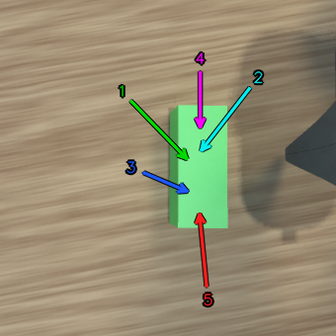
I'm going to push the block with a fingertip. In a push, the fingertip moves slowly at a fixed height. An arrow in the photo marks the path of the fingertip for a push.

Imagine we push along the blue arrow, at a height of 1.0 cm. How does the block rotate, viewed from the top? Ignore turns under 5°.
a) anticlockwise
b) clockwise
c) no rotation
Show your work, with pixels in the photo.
The push goes from (144, 172) to (187, 191).
In the photo, it goes mostly right.
The center of mass is at (197, 167).
The push's line passes below the center of mass.
Pushing right, below the center of mass, turns it counterclockwise.
Answer: a
